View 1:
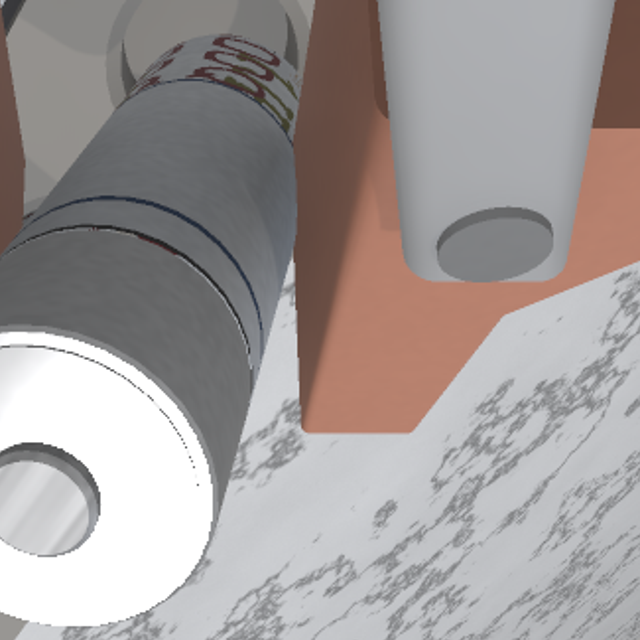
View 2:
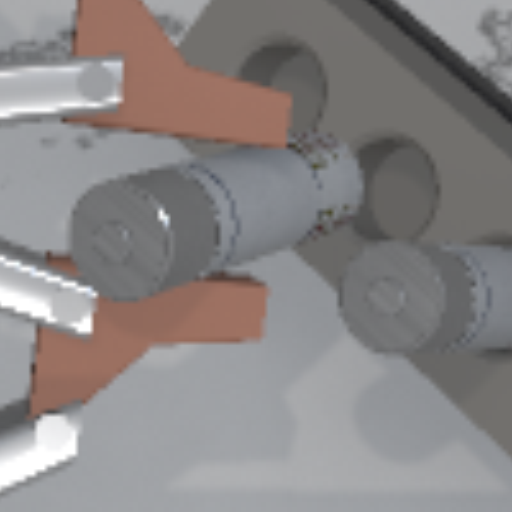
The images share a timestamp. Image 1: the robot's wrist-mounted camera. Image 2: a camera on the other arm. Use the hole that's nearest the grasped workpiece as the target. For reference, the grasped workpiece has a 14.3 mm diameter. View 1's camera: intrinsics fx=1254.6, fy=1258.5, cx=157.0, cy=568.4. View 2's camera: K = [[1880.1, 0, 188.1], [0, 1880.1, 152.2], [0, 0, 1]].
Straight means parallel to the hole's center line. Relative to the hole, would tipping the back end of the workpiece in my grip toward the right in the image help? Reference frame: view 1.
Yes
